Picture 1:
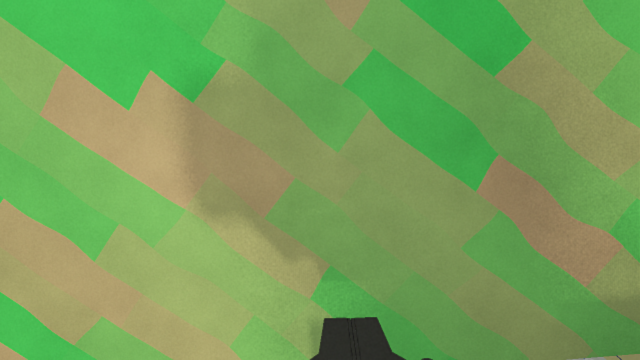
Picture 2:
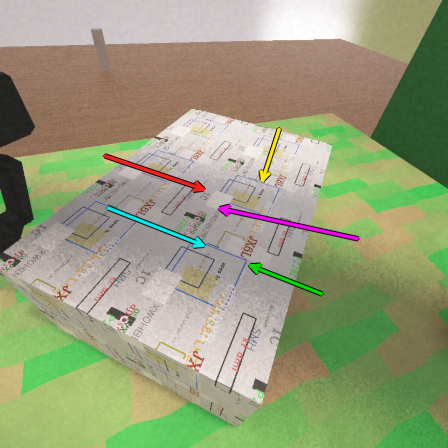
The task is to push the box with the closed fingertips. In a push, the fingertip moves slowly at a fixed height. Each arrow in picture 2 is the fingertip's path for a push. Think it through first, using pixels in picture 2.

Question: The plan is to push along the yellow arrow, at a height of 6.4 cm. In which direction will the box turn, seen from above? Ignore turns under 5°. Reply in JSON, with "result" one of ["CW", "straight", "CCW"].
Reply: Center of mass: (209, 227)
Path: (279, 129) to (262, 180)
Looking along the push, its line passes 3.1 cm left of the center of mass.
Pushing on the left turns it clockwise.
Answer: {"result": "CW"}
